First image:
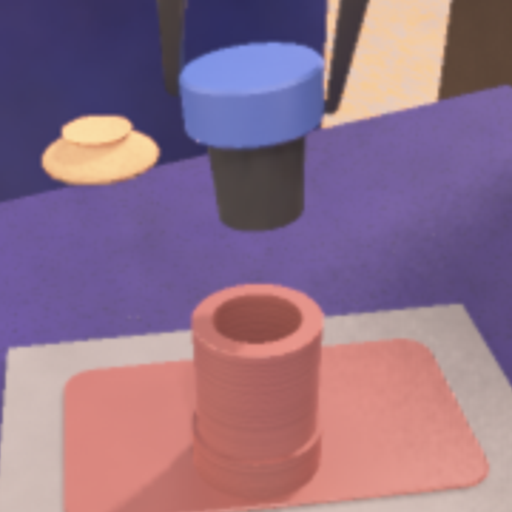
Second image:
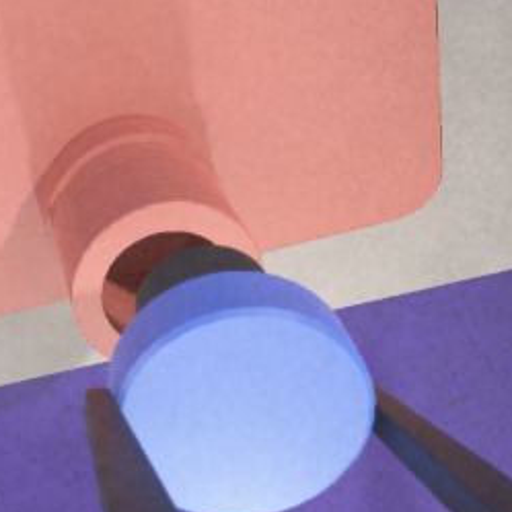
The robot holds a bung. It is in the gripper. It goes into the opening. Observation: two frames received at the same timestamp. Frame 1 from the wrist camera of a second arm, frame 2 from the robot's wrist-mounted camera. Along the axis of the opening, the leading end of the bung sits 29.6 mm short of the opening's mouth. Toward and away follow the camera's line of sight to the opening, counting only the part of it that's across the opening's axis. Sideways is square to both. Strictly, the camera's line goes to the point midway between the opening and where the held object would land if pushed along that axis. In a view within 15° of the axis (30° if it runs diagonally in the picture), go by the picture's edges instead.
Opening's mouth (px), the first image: [257, 317]
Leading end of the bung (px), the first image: [261, 212]
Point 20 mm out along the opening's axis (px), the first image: [257, 260]
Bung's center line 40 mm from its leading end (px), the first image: [250, 70]
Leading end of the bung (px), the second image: [203, 306]
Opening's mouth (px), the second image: [167, 291]
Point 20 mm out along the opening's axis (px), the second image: [185, 334]
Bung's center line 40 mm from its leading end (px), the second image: [240, 418]
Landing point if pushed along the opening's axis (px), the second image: [172, 244]
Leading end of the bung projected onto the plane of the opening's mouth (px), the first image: [260, 299]
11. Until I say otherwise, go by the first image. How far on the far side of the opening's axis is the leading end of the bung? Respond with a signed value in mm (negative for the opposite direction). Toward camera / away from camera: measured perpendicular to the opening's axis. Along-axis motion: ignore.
11
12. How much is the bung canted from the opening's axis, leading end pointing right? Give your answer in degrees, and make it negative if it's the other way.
4
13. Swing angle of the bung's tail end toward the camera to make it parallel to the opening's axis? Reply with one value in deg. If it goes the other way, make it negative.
1
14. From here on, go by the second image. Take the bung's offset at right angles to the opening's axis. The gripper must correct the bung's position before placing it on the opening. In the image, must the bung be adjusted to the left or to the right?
To the left
